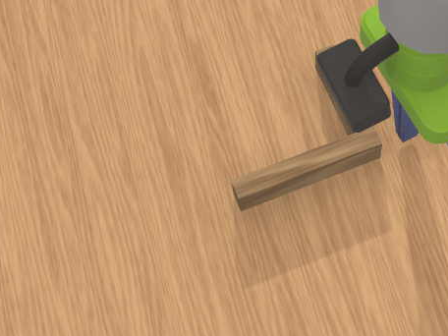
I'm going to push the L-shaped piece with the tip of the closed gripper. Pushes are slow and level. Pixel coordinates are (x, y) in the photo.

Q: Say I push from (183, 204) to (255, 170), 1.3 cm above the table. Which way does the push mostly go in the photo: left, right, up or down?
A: right

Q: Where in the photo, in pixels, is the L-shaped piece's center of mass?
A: (322, 138)

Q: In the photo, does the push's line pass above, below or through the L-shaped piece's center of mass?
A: Through it

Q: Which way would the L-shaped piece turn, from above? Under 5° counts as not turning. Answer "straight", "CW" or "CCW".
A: straight
